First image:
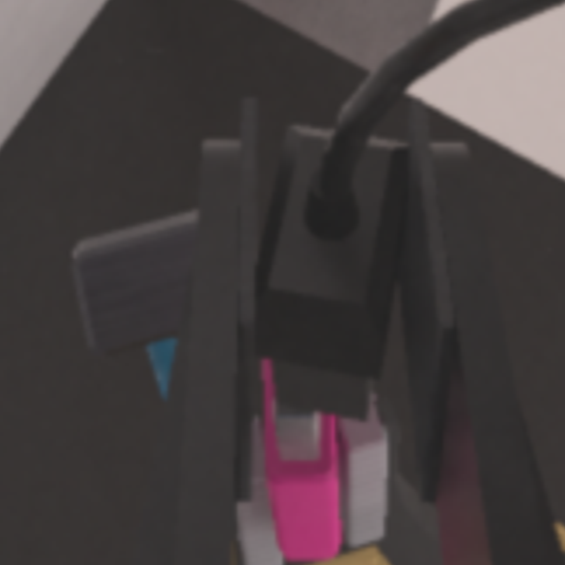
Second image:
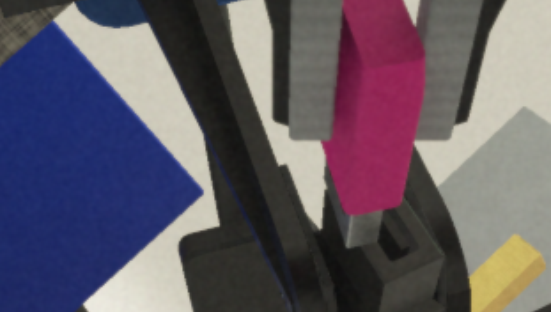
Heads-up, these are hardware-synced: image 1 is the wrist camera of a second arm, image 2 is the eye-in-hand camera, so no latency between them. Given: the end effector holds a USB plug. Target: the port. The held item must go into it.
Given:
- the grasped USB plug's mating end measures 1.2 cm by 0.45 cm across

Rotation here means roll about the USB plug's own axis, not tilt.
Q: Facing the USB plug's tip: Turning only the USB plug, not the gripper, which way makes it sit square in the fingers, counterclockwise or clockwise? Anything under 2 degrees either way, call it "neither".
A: Counterclockwise
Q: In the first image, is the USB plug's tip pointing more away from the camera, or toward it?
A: Toward
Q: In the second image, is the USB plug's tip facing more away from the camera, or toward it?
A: Away
